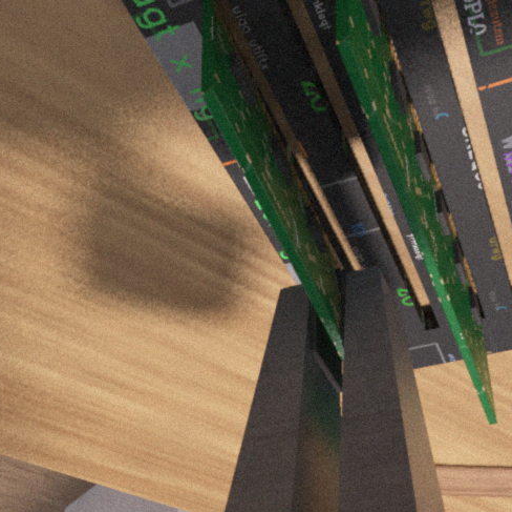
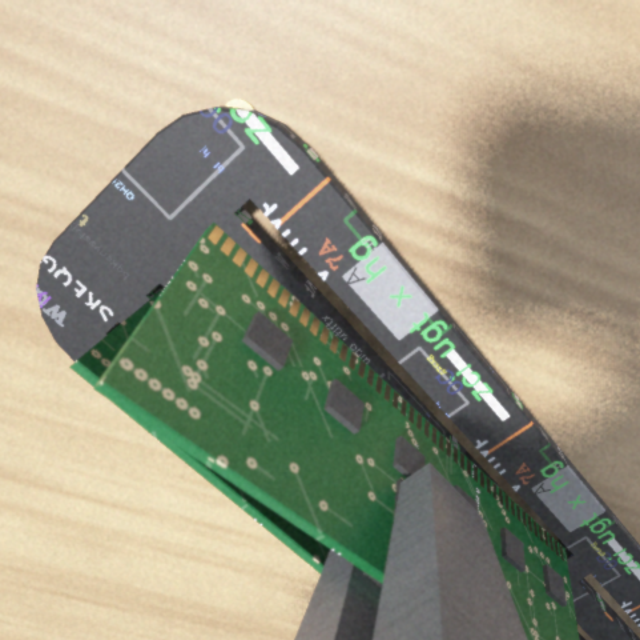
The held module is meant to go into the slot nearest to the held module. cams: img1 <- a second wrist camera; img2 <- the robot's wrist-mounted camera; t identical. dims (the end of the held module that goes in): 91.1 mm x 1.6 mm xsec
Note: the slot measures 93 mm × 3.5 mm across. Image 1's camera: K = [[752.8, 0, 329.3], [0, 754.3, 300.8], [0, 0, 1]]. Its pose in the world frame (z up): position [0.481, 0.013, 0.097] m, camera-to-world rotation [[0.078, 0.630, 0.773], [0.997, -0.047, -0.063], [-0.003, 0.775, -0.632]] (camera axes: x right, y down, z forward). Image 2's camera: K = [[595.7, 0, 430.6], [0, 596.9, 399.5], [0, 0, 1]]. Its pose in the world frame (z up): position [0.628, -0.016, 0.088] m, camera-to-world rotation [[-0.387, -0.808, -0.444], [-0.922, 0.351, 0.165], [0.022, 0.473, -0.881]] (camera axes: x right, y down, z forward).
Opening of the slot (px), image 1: (317, 200)
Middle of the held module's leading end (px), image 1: (320, 232)
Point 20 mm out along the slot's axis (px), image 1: (315, 281)
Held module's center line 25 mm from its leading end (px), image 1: (338, 320)
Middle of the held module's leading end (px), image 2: (425, 423)
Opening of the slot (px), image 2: (431, 411)
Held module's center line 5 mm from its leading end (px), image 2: (424, 444)
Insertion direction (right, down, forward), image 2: [-0.02, -0.47, 0.88]
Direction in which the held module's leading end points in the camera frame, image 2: [0.04, -0.66, 0.75]
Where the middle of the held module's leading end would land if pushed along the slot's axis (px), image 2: (424, 404)
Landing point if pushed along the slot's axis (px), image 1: (320, 207)
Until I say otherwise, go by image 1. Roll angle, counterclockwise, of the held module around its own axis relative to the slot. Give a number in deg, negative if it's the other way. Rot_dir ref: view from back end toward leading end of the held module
0.0
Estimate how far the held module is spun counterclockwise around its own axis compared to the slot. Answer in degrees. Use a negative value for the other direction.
0.0
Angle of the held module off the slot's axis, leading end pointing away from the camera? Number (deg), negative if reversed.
11.8
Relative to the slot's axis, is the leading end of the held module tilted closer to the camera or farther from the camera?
Farther
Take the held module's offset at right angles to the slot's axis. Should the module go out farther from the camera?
No
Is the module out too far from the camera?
Yes
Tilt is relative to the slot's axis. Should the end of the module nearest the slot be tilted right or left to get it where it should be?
right
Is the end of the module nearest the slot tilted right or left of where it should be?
left
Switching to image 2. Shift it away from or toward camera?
Away
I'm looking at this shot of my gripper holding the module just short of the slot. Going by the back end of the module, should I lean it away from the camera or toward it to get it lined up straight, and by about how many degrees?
Toward the camera, 13.2°
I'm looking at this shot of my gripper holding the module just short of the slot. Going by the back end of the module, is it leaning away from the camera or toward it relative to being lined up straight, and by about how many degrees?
Away from the camera, 13.2°
